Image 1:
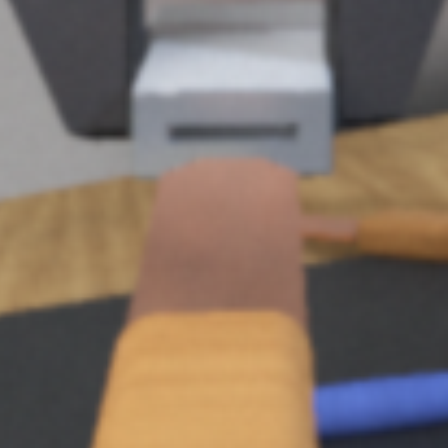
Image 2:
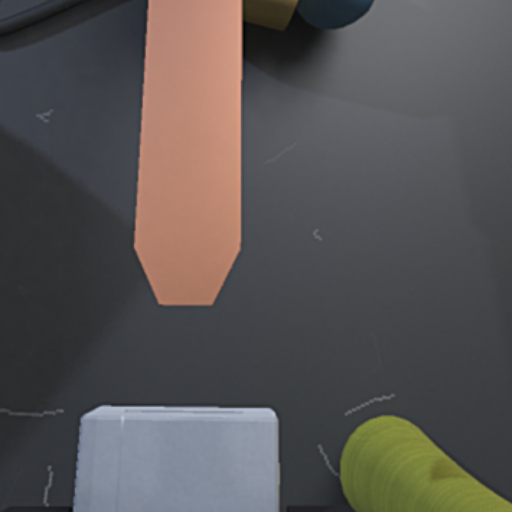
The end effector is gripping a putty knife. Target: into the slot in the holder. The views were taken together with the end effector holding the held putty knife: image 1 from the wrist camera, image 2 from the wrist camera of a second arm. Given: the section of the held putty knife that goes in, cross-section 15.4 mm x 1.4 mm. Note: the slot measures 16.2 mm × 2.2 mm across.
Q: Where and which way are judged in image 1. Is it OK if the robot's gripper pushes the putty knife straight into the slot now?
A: Yes. It's lined up and straight, so guide it straight in.
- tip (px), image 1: (230, 161)
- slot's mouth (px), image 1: (232, 133)
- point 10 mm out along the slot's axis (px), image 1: (230, 153)
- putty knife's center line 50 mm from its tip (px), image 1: (219, 303)
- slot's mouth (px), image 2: (182, 411)
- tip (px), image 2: (185, 304)
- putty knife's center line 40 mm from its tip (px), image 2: (193, 50)
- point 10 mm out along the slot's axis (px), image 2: (185, 333)
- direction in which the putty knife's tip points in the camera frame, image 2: [-0.01, 0.95, -0.31]
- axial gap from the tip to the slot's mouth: 13.9 mm
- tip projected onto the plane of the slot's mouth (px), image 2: (182, 411)
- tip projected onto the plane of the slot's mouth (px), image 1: (233, 133)
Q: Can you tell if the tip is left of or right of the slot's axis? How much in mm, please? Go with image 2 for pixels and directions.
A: left, 0.1 mm
